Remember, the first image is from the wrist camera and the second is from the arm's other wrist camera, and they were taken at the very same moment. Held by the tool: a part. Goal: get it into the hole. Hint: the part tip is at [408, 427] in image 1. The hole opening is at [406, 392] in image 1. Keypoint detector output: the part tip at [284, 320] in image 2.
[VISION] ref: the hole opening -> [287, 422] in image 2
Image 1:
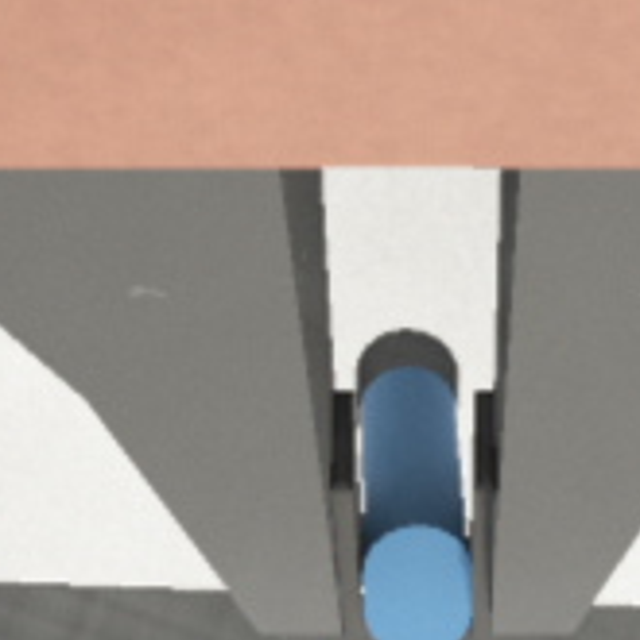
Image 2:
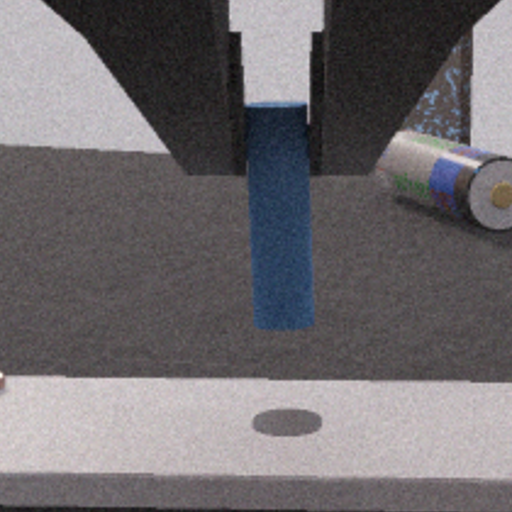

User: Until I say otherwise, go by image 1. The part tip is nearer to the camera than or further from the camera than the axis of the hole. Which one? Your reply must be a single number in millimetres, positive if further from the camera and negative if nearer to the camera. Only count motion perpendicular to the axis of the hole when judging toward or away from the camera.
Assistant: -3.2
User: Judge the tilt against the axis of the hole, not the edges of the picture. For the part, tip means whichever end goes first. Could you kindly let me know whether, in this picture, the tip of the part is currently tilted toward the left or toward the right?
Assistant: The tip is tilted toward the left.
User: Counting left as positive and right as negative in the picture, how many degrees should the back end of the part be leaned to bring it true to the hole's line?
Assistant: 2°
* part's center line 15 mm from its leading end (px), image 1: [413, 520]
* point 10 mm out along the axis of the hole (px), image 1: [404, 446]
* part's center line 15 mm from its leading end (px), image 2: [279, 193]
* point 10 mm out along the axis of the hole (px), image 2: [287, 341]
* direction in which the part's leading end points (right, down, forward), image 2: [0.04, 0.98, 0.18]
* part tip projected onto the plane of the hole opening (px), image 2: [284, 430]
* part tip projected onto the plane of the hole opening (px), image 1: [410, 356]
